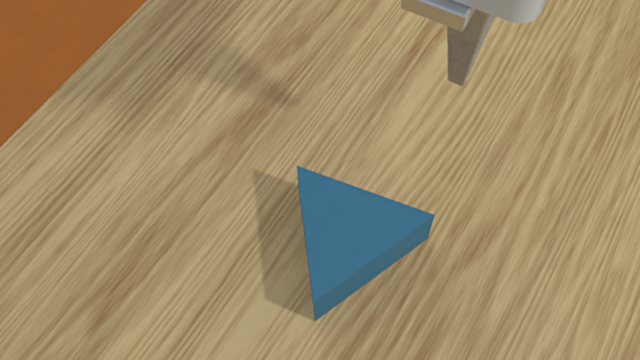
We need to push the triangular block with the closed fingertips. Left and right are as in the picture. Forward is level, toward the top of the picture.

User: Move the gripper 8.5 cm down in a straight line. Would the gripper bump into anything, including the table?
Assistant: Yes
